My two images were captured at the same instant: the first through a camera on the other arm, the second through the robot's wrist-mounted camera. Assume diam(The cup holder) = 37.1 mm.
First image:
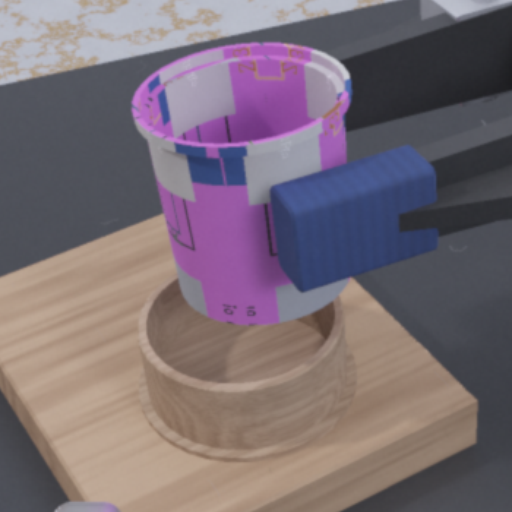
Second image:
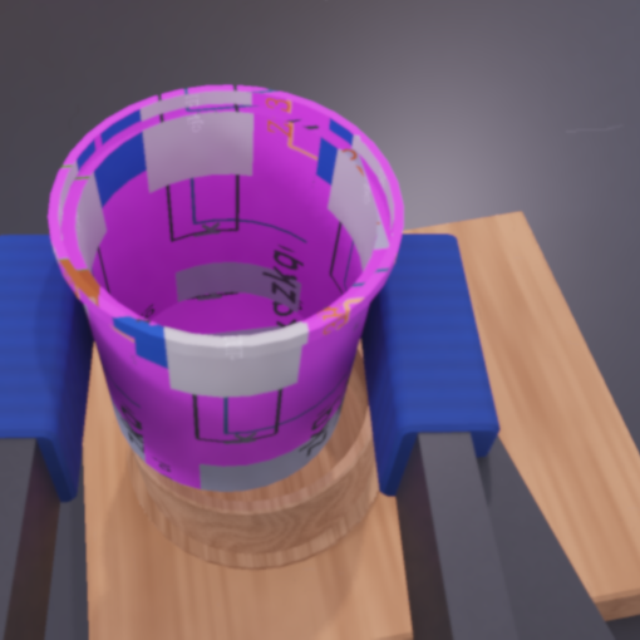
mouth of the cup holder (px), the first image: x=240, y=317
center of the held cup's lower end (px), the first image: x=266, y=272
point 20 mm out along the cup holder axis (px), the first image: x=230, y=236
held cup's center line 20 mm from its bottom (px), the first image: x=253, y=181
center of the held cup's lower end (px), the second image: x=228, y=382
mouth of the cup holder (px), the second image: x=249, y=388
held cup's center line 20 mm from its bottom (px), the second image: x=228, y=299
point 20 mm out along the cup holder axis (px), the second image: x=238, y=314
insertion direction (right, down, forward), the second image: [0.06, 0.62, 0.78]
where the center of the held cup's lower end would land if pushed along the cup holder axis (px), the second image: x=235, y=419
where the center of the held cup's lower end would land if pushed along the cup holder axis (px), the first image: x=270, y=315

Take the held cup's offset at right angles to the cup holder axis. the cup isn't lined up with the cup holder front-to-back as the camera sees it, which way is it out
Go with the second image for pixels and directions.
forward, toward the camera

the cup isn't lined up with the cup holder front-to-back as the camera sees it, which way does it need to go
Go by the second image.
back, away from the camera

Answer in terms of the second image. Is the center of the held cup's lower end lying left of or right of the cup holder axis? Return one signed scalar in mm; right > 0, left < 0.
-3

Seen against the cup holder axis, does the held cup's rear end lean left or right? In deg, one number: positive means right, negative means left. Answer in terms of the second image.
5

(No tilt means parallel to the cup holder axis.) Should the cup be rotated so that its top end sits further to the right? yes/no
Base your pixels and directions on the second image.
no
